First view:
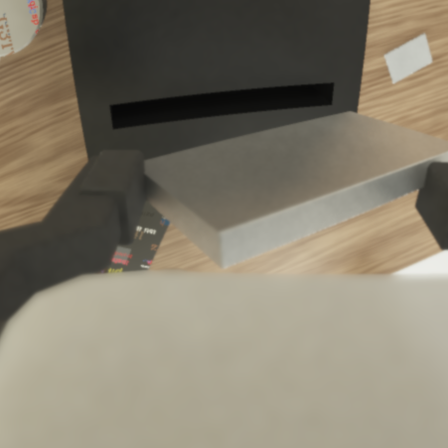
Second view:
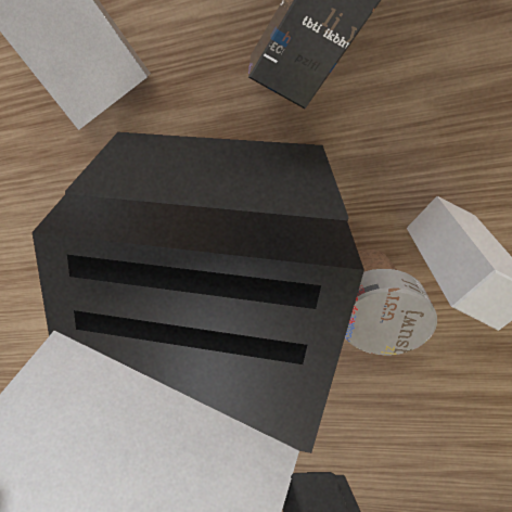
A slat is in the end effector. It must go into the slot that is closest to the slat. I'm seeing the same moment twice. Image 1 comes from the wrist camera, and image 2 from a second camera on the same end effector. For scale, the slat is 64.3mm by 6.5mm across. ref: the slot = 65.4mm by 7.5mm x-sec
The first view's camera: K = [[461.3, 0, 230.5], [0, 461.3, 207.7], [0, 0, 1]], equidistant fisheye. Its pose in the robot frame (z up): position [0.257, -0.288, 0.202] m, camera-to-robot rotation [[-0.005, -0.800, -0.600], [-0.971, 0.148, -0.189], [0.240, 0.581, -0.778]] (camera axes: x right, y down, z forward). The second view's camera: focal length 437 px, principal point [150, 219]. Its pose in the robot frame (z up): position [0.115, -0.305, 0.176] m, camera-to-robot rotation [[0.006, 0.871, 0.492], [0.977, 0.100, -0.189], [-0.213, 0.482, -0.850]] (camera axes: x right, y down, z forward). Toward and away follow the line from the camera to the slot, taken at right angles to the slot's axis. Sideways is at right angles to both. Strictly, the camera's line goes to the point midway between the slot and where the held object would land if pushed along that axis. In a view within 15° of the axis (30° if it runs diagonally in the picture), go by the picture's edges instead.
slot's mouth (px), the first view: [227, 103]
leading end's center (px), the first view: [256, 144]
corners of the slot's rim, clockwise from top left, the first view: [109, 105], [334, 82], [332, 105], [112, 129]
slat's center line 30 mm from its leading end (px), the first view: [340, 181]
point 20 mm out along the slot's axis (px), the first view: [246, 134]
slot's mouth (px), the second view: [184, 336]
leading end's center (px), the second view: [161, 389]
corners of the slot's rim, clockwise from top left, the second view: [73, 310], [307, 344], [302, 364], [75, 329]
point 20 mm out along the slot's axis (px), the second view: [172, 395]
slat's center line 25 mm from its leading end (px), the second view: [103, 492]
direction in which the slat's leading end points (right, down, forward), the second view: [0.49, -0.58, 0.65]
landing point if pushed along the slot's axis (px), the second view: [176, 328]
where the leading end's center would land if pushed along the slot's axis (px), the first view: [235, 110]
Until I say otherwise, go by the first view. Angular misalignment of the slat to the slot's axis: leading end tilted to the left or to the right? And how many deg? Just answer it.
left, 21°
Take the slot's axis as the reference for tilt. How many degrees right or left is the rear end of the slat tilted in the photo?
21° right.
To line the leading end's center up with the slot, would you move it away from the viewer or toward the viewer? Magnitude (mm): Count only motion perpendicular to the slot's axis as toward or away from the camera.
toward, 3.3 mm
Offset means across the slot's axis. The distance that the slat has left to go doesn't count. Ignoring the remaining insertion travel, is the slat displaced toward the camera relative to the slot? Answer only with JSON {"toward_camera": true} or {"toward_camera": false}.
{"toward_camera": false}
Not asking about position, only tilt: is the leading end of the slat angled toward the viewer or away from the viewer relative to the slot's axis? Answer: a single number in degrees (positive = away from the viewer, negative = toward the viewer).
2
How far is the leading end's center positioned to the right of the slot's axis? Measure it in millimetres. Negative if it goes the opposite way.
0.9
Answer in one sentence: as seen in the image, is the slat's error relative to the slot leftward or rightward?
Its error is rightward.
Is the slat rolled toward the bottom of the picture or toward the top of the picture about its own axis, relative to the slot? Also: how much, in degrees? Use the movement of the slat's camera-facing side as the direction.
up, 1°
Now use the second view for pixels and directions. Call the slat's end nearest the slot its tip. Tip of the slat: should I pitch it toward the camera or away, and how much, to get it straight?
Away, 14°
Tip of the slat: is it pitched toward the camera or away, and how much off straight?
Toward, 14°
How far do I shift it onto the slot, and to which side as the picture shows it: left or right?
2.7 mm to the right
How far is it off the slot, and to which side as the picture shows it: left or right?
2.7 mm to the left
